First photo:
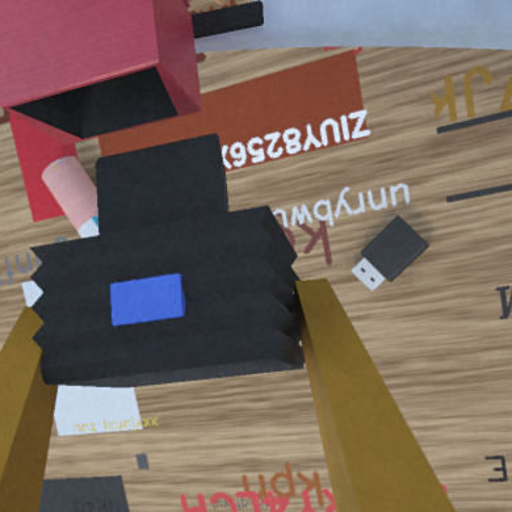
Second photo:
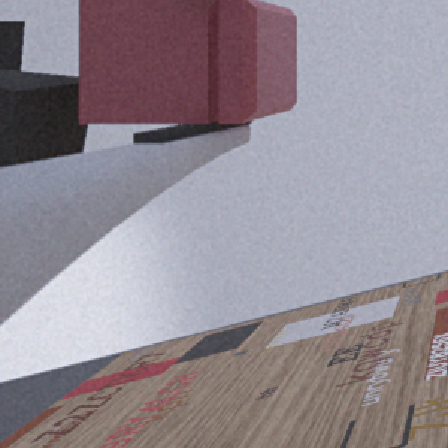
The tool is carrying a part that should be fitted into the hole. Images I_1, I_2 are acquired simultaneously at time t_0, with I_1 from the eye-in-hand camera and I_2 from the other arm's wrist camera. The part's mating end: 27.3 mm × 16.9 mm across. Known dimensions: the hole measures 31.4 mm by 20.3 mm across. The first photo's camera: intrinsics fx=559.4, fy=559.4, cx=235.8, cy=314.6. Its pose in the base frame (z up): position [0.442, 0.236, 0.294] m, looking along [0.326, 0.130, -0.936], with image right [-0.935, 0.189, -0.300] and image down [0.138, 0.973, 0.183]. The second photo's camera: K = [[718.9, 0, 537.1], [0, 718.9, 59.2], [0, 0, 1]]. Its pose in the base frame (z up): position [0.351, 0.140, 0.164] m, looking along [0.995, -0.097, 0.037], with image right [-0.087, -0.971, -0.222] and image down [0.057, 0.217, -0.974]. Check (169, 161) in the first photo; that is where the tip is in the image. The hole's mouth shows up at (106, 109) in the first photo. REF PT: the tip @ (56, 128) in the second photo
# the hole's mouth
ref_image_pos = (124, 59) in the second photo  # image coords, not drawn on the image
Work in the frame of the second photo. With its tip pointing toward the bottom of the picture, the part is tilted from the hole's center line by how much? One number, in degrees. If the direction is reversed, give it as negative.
6
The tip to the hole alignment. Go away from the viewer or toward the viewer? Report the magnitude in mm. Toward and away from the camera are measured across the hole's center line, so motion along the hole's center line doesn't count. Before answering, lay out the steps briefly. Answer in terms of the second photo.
The second photo: tip at (56, 128), hole at (124, 59)
The first photo: tip at (169, 161), hole at (106, 109)
Let g be the gap along the axis, d the offset away from the second photo's camera, and s the offset downward in the second photo
s ≈ 13.1 mm
In the second photo it looks 11.0 mm out along the axis: 0.91 g - 0.42 d + 0.02 s = 11.0
In the first photo it looks 12.5 mm across the axis (right is positive): -0.87 d + 0.49 s = 12.5
Solving: g = 8.6 mm, d = -7.0 mm
Final answer: 7.0 mm away
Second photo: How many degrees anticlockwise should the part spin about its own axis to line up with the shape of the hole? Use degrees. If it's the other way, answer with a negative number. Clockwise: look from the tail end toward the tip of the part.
3
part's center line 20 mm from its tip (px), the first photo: (176, 248)
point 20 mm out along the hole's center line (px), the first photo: (116, 205)
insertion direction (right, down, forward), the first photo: [-0.12, -0.99, 0.08]
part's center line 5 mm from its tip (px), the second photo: (27, 126)
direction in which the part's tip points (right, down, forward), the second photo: [0.99, 0.10, 0.09]
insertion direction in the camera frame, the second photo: [1.00, 0.00, 0.09]
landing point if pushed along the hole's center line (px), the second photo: (104, 128)
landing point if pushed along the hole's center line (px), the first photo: (165, 123)
